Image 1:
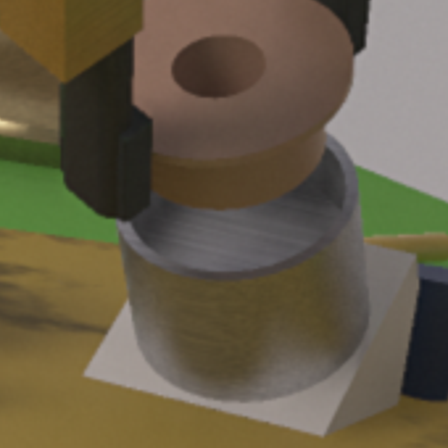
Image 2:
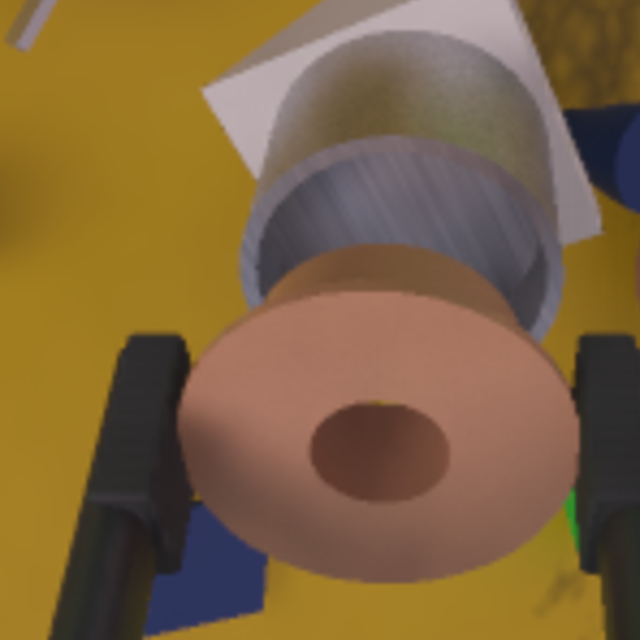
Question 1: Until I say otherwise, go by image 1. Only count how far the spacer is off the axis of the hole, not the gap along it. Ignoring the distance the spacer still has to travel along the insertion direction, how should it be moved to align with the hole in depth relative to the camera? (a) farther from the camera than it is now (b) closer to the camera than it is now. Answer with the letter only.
a

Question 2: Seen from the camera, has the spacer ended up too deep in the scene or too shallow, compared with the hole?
Too shallow

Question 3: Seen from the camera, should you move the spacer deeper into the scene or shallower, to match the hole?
Deeper
